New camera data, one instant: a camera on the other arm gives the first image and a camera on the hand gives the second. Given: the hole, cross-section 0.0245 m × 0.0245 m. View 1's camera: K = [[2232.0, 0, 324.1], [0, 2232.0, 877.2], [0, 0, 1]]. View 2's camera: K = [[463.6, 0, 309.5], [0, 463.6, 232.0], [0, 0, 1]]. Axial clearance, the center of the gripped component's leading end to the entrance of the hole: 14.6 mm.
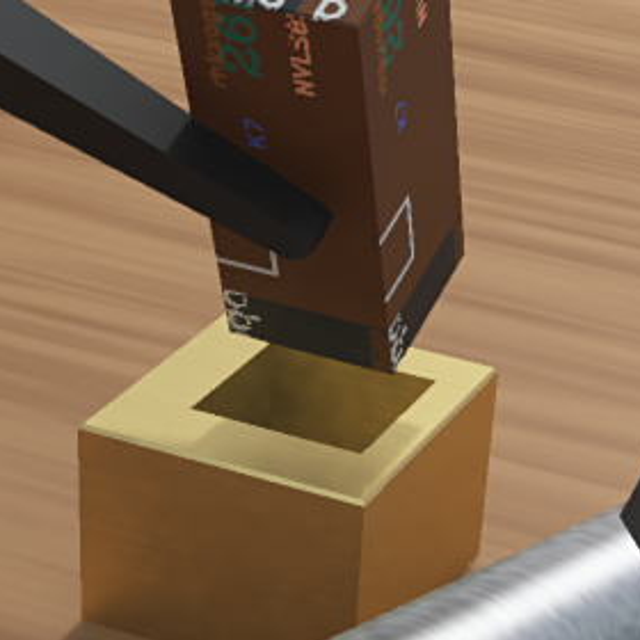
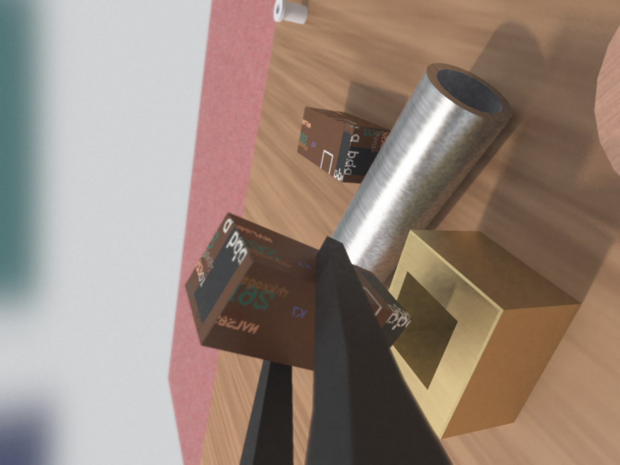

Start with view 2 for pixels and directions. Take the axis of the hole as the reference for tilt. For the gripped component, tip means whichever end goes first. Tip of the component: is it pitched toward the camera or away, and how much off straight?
Away, 14°

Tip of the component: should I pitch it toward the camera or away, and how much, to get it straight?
Toward, 14°

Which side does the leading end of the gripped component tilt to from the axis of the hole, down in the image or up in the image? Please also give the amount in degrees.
down, 16 degrees

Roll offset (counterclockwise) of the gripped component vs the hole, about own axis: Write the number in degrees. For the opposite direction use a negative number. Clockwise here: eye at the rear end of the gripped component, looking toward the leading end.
0

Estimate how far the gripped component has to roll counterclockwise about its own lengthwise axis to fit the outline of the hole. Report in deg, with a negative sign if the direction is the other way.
0

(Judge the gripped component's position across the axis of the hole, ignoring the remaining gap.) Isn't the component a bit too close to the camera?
No

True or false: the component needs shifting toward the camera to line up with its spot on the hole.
True

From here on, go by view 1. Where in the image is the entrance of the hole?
(315, 394)

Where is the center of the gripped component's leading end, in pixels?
(348, 295)

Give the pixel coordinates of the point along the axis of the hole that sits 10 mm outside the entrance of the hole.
(319, 323)

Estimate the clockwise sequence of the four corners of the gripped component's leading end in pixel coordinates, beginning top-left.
(305, 217), (464, 256), (393, 377), (229, 334)

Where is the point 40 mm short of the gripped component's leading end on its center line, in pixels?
(316, 26)

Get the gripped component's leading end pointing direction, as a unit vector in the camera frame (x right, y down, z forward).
[0.10, 0.54, 0.84]

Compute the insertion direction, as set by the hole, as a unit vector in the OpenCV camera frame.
[-0.05, 0.79, 0.62]

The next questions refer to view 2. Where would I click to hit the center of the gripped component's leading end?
(369, 324)

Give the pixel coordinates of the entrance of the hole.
(417, 328)

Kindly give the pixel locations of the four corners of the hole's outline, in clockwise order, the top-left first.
(407, 270), (457, 321), (427, 390), (384, 334)

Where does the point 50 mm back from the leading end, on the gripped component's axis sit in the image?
(216, 275)

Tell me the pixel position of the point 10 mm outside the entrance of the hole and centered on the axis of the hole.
(389, 331)

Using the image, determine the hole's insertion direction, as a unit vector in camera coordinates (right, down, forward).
[0.90, 0.01, 0.43]

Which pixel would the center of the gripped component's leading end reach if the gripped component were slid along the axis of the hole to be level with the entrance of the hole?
(410, 321)

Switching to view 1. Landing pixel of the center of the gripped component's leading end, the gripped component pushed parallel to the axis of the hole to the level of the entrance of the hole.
(341, 400)

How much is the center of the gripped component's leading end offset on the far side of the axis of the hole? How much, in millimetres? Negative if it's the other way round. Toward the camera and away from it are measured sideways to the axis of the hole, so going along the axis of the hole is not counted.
-1

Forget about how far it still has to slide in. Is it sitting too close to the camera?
Yes

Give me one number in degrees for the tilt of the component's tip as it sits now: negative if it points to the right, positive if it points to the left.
-8°

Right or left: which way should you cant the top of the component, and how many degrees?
Right, 8 degrees
